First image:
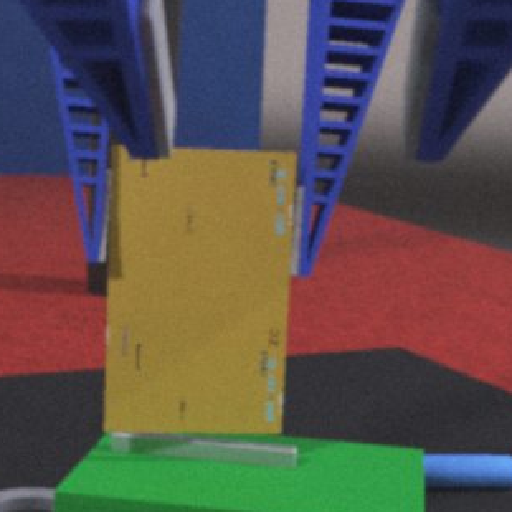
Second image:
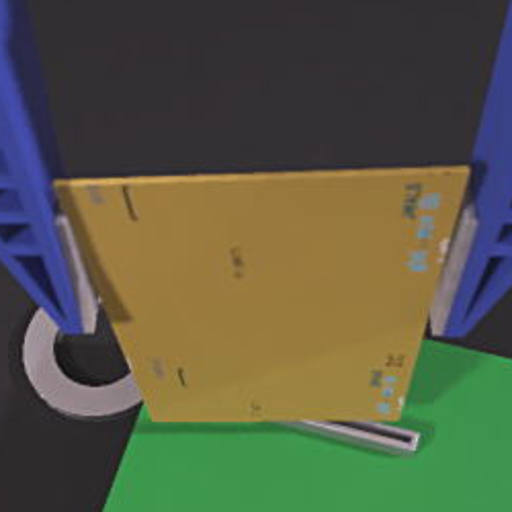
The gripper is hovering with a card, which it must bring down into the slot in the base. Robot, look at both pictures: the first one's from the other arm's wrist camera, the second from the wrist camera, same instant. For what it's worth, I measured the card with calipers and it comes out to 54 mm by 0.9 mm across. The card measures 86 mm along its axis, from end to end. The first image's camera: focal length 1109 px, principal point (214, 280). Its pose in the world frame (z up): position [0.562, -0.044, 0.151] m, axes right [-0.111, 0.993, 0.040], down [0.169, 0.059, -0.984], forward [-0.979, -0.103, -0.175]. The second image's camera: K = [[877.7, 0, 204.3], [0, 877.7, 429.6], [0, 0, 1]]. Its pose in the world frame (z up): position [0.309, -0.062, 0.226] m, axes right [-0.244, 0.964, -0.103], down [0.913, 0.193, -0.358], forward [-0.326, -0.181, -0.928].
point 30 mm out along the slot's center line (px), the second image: (288, 349)

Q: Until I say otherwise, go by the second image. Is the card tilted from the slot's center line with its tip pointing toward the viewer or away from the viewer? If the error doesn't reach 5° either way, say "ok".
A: ok
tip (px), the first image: (193, 433)

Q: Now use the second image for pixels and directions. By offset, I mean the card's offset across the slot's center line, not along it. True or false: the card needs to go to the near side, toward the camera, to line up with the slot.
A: False
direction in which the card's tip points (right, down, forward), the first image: [-0.04, 0.98, 0.18]
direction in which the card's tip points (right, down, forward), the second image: [0.10, 0.36, 0.93]
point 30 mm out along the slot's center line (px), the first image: (207, 345)
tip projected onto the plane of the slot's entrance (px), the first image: (192, 444)

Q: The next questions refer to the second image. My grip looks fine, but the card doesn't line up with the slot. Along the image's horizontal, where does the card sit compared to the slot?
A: To the left of it.

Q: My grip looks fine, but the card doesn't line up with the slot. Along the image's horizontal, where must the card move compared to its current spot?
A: To the right of it.

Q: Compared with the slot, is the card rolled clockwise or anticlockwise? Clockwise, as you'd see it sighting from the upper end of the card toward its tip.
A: anticlockwise

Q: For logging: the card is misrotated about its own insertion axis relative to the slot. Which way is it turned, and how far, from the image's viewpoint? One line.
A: counterclockwise 16 degrees
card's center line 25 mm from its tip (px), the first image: (196, 353)
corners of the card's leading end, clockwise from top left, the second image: (159, 418), (391, 417), (392, 421), (159, 422)
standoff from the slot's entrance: 3.5 mm
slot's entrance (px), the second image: (290, 408)
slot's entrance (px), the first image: (203, 439)
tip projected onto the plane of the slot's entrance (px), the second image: (274, 425)
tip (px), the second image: (273, 419)
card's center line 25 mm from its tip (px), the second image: (270, 372)
